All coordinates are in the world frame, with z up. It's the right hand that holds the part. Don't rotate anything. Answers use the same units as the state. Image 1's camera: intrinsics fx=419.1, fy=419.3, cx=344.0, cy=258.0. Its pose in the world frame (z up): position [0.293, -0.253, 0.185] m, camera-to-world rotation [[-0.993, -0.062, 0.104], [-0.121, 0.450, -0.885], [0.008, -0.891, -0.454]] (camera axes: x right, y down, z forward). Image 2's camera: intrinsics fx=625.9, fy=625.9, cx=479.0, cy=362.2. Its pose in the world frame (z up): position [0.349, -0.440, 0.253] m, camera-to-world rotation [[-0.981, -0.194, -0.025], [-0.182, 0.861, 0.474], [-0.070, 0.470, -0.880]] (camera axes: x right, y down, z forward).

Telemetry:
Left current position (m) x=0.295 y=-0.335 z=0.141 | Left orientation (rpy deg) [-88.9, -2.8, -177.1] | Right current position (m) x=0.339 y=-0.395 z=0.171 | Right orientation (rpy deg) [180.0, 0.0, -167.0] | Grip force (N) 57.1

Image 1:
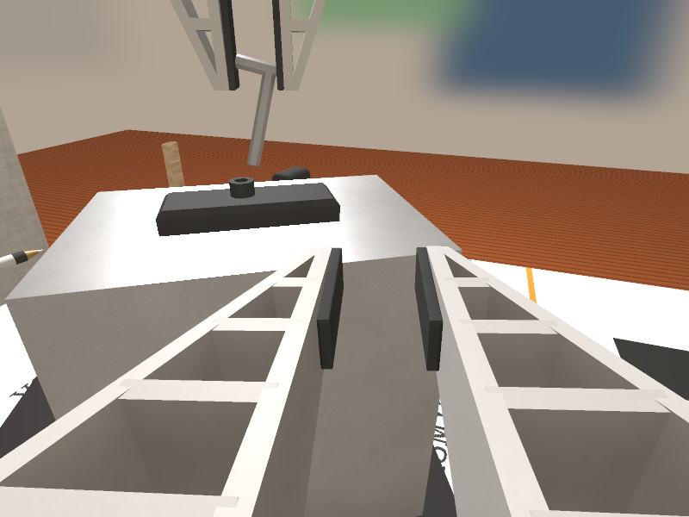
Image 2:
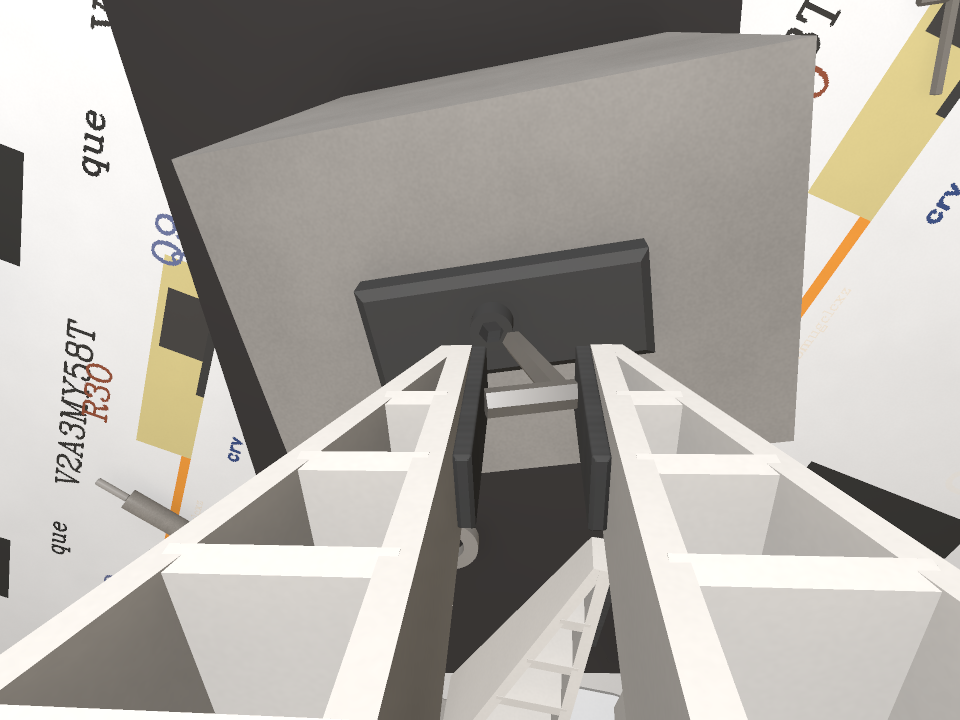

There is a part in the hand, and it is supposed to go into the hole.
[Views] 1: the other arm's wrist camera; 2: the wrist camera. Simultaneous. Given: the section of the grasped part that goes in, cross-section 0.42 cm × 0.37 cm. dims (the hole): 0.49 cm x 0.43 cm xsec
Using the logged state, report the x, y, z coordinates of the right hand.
x=0.339 y=-0.395 z=0.171
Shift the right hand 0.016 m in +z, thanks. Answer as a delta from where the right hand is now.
x=0.000 y=0.000 z=0.016
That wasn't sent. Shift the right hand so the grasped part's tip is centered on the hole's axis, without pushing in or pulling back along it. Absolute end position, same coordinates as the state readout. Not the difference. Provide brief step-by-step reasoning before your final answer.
Now at x=0.339 y=-0.395 z=0.171
Move by x=0.004 y=0.001 z=0.000
x: 0.339 + 0.004 = 0.343
y: -0.395 + 0.001 = -0.394
z: 0.171 + 0.000 = 0.171
Answer: x=0.343 y=-0.394 z=0.171
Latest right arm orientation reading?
[180.0, 0.0, -167.0]
